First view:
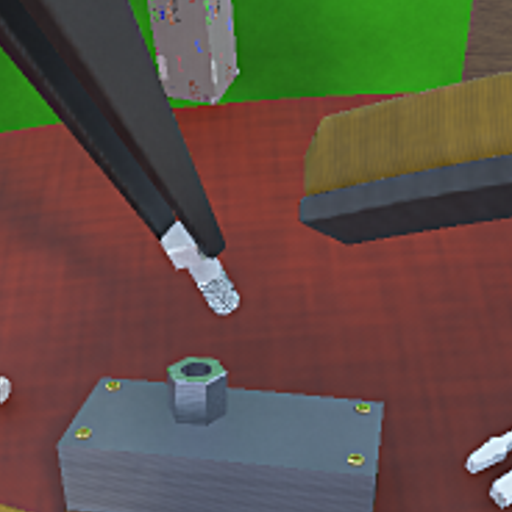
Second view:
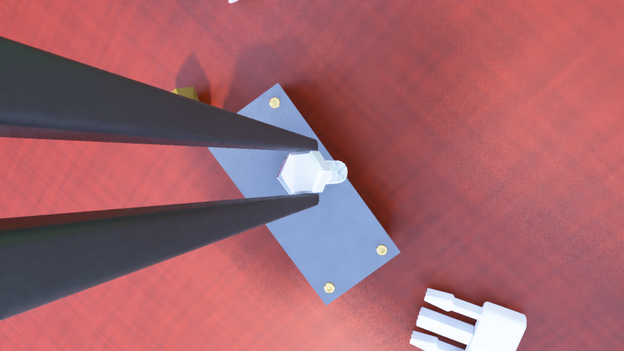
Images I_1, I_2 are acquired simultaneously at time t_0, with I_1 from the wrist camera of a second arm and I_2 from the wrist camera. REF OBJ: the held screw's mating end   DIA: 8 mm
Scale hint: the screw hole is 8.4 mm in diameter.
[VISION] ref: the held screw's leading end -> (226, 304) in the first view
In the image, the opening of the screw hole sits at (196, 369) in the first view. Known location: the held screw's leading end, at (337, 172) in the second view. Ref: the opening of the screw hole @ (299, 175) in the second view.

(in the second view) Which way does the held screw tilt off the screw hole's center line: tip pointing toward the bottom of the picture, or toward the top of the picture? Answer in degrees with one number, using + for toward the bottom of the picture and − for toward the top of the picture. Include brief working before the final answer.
Tip at (337, 172)
20 mm back along its center line: (311, 172)
If it were straight, that would be at (342, 177)
The difference has a component of 4.5 px toward the top of the picture
At about 3.26 px/mm, that's 4.5 / 3.26 = 1.4 mm
Its tail end leans asin(1.4 / 20) = 4° that way, so its tip points toward the bottom of the picture
=> 4

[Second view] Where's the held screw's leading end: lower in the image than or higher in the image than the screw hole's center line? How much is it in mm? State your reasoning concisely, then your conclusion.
Tip at (337, 172), screw hole at (299, 175)
Gap along the axis ≈ 14.4 mm
Pushed straight in, it lands at (334, 168)
Its miss has a component of 6.2 px toward the top of the picture
Scale that way ≈ 2.7 px/mm
Offset = 6.2 / 2.7 = 2.3 mm
=> Higher, 2.3 mm

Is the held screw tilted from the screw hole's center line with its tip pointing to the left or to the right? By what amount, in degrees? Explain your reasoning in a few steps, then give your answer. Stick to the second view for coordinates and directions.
Tip at (337, 172)
20 mm back along its center line: (311, 172)
If it were straight, that would be at (342, 177)
The difference has a component of 31.4 px to the left
At about 3.26 px/mm, that's 31.4 / 3.26 = 9.6 mm
Its tail end leans asin(9.6 / 20) = 29° that way, so its tip points to the right
=> Right, 29 degrees
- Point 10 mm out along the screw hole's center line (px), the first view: (195, 336)
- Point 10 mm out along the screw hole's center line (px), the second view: (299, 177)
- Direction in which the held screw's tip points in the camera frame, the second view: [0.45, -0.01, 0.89]
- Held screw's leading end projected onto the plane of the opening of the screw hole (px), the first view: (226, 351)

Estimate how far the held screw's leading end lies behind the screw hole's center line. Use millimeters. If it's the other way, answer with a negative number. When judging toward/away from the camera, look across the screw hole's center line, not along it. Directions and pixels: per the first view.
10.2
